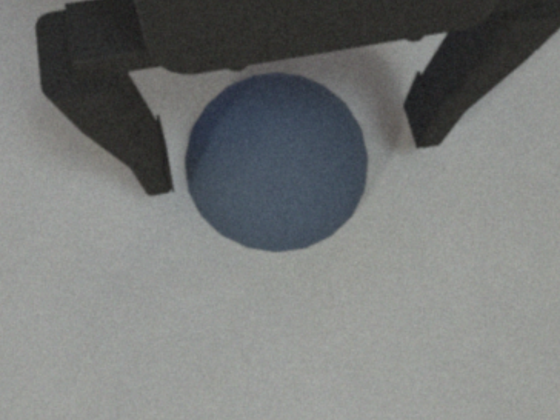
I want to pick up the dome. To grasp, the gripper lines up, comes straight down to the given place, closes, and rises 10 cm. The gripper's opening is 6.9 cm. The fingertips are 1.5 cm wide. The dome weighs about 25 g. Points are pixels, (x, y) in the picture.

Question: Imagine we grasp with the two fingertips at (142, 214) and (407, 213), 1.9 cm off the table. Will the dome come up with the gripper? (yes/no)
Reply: no
